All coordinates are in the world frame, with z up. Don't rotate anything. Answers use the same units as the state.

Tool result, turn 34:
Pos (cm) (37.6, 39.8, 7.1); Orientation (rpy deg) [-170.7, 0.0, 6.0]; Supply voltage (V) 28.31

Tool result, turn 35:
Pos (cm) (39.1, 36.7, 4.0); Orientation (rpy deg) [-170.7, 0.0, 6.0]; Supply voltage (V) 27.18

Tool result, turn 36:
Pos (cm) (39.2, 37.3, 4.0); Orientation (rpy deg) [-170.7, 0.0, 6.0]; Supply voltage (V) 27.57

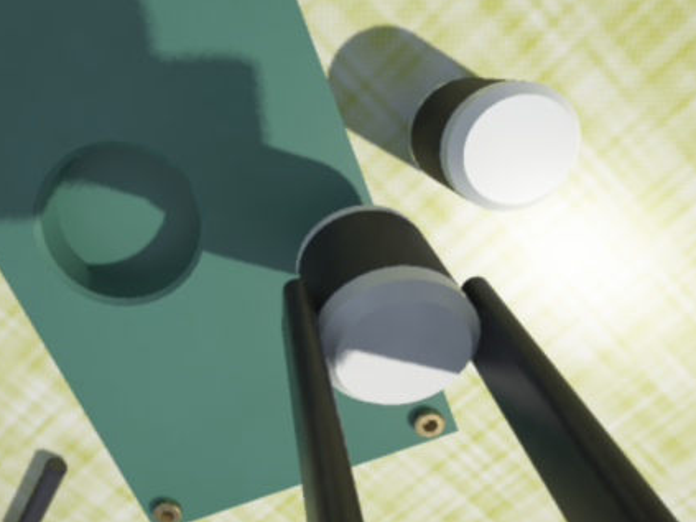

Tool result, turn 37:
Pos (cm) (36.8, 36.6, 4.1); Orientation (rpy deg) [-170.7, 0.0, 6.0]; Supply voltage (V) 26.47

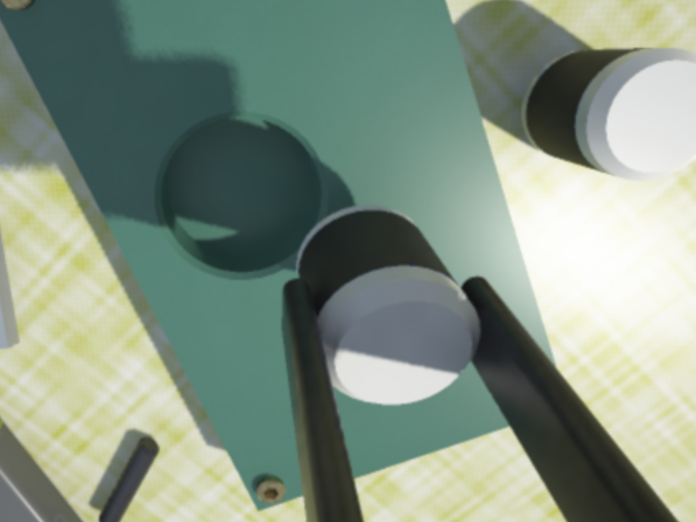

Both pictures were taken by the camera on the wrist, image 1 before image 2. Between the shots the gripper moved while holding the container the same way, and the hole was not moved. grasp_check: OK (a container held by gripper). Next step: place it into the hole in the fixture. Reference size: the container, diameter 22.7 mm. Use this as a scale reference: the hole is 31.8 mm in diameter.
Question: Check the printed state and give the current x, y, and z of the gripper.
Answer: (36.8, 36.6, 4.1)
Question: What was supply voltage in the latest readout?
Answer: 26.47 V
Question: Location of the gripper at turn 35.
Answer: (39.1, 36.7, 4.0)
